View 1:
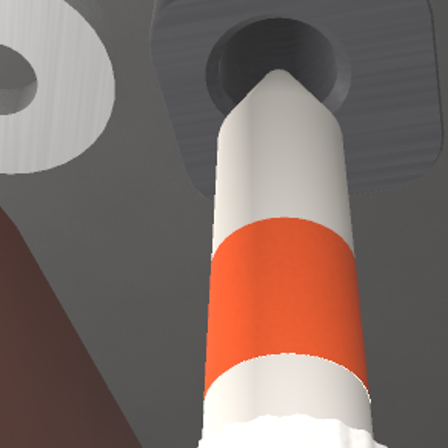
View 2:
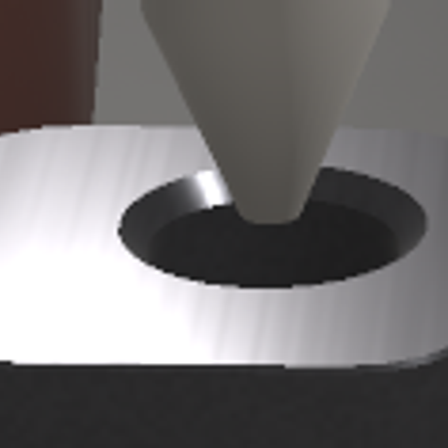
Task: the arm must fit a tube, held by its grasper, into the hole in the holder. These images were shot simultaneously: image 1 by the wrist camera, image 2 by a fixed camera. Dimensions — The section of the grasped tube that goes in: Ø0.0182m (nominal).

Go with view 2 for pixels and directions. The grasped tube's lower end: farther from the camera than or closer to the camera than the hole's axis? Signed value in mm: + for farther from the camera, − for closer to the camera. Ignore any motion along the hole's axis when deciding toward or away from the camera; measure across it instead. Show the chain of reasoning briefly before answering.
View 2: leading end at (270, 212), hole at (272, 224)
View 1: leading end at (278, 81), hole at (278, 77)
Let g be the gap along the axis, d the offset away from view 2's camera, and s the offset to the right in view 2
s ≈ -0.2 mm
In view 2 it looks 0.9 mm out along the axis: 0.92 g + 0.4 d = 0.9
In view 1 it looks 0.0 mm across the axis (right is positive): -0.97 d - 0.24 s = 0.0
Solving: g = 1.0 mm, d = 0.0 mm
=> 0.0
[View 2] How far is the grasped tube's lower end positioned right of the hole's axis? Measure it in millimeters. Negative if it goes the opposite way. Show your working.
Leading end at (270, 212), hole at (272, 224)
Gap along the axis ≈ 1.0 mm
Pushed straight in, it lands at (270, 224)
Its miss has a component of 2.1 px left
Scale that way ≈ 13.34 px/mm
Offset = 2.1 / 13.34 = 0.2 mm
=> -0.2
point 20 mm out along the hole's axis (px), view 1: (279, 153)
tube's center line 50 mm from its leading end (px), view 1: (284, 311)
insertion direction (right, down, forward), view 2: [0.03, 0.85, 0.52]
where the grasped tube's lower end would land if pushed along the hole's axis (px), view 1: (278, 77)
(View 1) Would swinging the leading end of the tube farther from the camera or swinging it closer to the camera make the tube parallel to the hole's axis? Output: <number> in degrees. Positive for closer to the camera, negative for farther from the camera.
0
